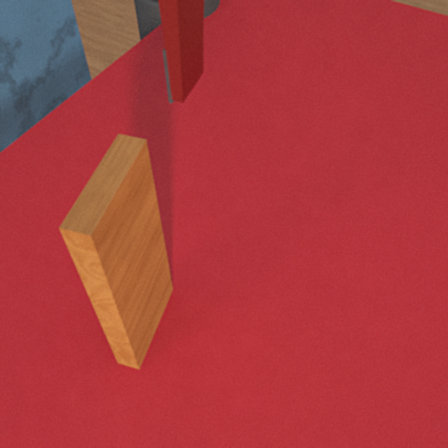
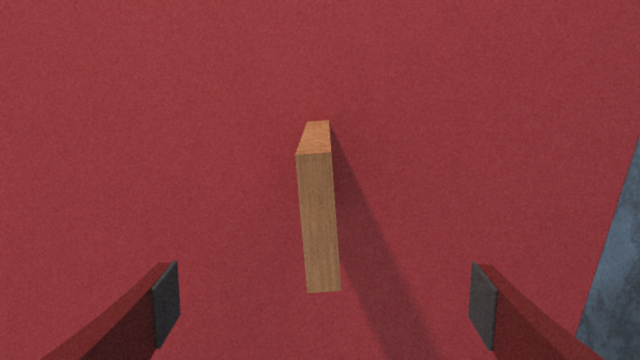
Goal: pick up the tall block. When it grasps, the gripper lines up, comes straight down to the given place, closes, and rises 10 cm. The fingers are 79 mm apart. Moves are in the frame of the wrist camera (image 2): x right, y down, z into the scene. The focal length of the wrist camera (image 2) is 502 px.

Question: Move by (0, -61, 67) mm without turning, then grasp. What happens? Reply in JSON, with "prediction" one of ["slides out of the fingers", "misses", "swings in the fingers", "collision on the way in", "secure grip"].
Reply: {"prediction": "misses"}

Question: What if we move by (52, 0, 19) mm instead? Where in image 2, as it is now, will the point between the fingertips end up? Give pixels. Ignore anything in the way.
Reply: (492, 275)

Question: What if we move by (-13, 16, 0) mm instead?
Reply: (275, 348)
